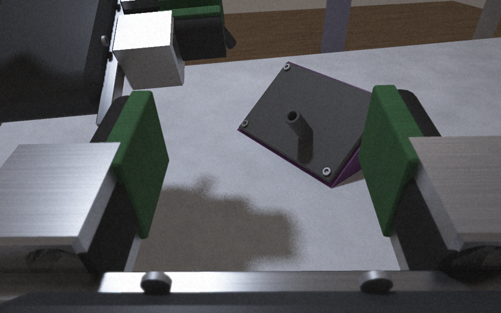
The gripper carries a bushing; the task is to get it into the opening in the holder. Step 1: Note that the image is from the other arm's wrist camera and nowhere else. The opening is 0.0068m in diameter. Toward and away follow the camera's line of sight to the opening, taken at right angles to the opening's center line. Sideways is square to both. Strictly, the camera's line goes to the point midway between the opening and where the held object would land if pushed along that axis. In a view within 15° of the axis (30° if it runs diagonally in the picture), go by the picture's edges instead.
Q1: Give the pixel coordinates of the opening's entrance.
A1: (292, 115)
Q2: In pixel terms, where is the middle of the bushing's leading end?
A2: (231, 44)
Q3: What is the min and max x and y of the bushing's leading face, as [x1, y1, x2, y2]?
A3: [226, 39, 236, 49]
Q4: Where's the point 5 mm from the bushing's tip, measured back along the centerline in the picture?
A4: (226, 38)
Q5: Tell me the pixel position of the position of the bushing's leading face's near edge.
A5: (233, 47)
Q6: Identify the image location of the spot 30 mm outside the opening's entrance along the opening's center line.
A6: (274, 93)
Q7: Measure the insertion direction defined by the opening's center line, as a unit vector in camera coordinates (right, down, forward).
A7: [0.48, 0.41, 0.78]
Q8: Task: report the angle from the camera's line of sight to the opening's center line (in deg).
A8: 39
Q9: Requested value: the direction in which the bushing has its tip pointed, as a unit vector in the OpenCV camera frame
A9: [0.48, 0.40, 0.78]
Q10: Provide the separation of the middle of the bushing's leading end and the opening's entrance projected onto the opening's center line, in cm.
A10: 8.3
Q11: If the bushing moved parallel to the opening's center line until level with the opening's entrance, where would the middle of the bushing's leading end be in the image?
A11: (291, 119)
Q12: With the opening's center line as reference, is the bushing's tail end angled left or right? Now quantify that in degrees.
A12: Can't tell exactly from this view: somewhere between 4 deg left and 25 deg right. A closer look or another angle would help.
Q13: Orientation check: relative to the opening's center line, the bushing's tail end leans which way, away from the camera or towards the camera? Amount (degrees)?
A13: Can't tell exactly from this view: probably between 11 deg towards and 26 deg away. I'd look again from closer, or from another side.
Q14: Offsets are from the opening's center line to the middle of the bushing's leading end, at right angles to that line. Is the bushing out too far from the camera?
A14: No
